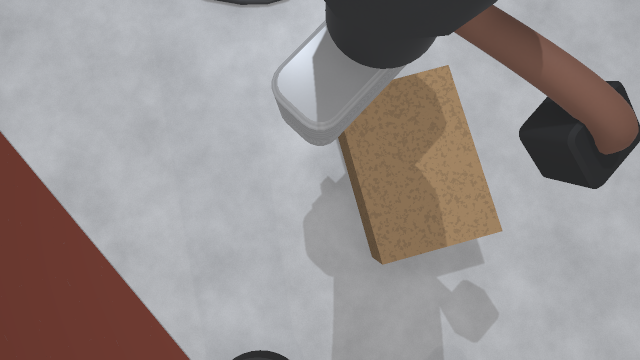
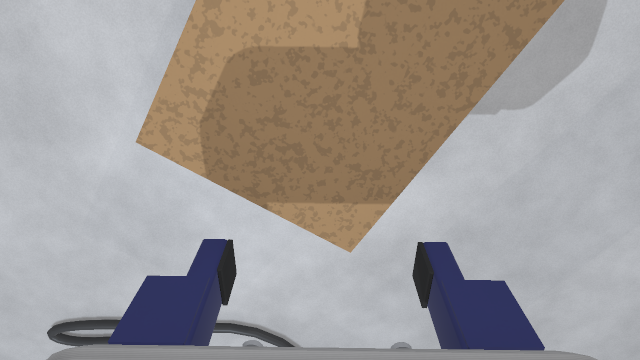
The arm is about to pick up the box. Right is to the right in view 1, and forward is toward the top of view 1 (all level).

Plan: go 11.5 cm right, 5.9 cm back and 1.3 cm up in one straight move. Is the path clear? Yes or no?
Yes
